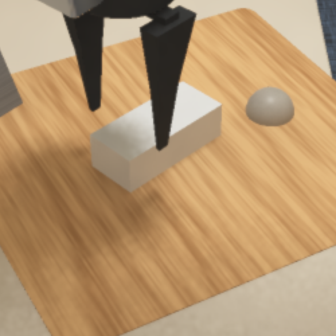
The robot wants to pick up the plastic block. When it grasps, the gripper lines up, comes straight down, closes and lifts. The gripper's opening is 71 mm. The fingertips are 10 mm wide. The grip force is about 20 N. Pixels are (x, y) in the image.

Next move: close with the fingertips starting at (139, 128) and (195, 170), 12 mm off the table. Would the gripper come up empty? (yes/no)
yes
